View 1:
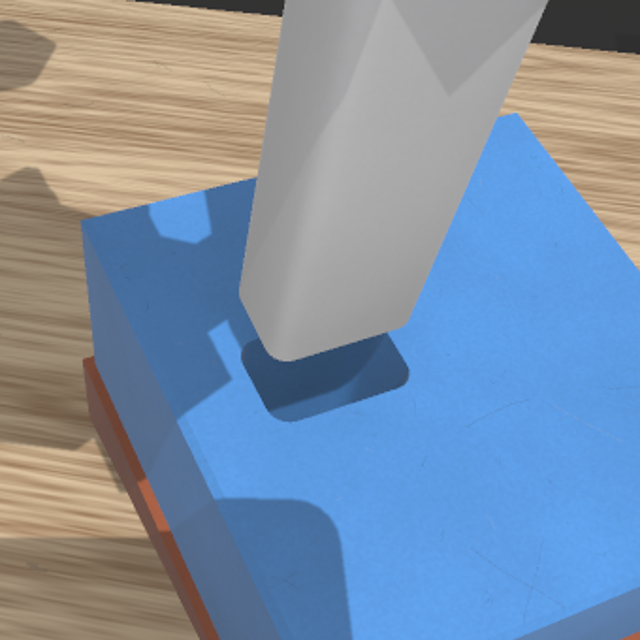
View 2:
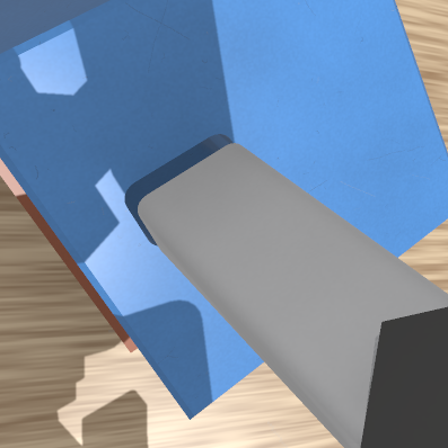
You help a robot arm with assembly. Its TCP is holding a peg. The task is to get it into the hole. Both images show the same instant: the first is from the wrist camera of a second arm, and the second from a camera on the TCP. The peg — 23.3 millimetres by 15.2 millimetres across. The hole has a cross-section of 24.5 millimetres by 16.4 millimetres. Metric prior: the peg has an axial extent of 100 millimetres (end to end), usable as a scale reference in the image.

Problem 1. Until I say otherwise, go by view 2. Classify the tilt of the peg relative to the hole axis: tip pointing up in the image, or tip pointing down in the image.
up
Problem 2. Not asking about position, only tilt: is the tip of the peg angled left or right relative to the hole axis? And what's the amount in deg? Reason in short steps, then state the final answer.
Tip at (200, 196)
50 mm back along its center line: (338, 317)
If it were straight, that would be at (330, 304)
The difference has a component of 8.1 px right
At about 6.12 px/mm, that's 8.1 / 6.12 = 1.3 mm
Its rear end leans asin(1.3 / 50) = 1° that way, so its tip points left
Answer: left, 1 degree
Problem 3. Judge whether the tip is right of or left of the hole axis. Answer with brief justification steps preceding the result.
Tip at (200, 196), hole at (190, 189)
Gap along the axis ≈ 10.0 mm
Pushed straight in, it lands at (181, 180)
Its miss has a component of 7.7 px left
Scale that way ≈ 4.88 px/mm
Offset = 7.7 / 4.88 = 1.6 mm
Answer: left
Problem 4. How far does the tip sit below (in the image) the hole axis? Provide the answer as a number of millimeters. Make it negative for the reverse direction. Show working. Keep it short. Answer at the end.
Tip at (200, 196), hole at (190, 189)
Gap along the axis ≈ 10.0 mm
Pushed straight in, it lands at (181, 180)
Its miss has a component of 11.1 px up in the image
Scale that way ≈ 4.41 px/mm
Offset = 11.1 / 4.41 = 2.5 mm
Answer: -2.5
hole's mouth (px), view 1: (325, 364)
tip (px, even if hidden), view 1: (323, 308)
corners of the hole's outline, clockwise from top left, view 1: (233, 346), (370, 305), (417, 382), (276, 428)
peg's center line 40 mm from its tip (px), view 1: (392, 75)
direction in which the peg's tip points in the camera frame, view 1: [-0.12, 0.38, 0.92]
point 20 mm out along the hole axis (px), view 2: (231, 223)
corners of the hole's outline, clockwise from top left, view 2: (117, 192), (224, 127), (256, 187), (156, 252)
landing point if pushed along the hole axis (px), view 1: (313, 351)
